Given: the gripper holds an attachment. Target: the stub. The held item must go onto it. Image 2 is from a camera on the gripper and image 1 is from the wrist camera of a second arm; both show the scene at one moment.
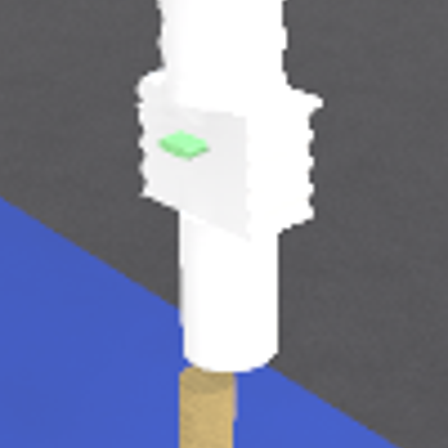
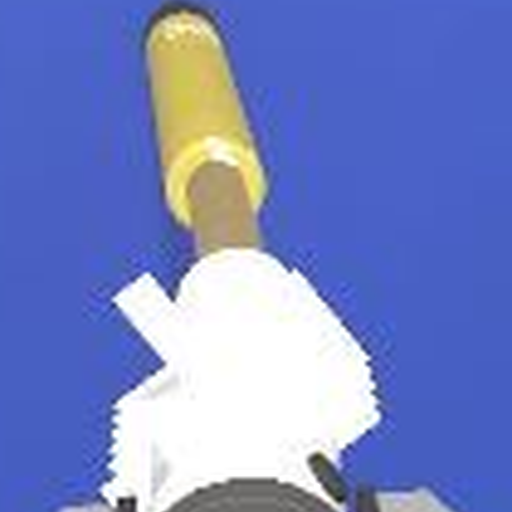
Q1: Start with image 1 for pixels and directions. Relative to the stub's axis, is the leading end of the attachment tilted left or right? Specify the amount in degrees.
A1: right, 2°

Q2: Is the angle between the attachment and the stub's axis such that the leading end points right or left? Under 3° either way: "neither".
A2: neither

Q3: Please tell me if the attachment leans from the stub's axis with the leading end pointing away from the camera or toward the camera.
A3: toward

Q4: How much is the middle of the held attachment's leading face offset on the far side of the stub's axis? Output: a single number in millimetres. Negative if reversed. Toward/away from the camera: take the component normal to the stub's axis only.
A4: 1.2

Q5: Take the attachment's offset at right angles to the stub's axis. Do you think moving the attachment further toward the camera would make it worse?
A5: No
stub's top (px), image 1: (206, 378)
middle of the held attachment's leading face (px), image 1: (229, 351)
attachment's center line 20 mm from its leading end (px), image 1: (225, 188)
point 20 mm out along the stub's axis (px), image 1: (208, 221)
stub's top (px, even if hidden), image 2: (247, 327)
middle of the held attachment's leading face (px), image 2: (237, 307)
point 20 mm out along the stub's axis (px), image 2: (265, 403)
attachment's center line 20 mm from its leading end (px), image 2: (241, 391)
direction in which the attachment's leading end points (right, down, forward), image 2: [-0.02, -0.32, 0.95]
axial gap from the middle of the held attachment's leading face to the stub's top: 2.9 mm
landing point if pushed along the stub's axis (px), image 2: (235, 298)
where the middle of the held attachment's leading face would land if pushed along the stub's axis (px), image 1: (229, 372)
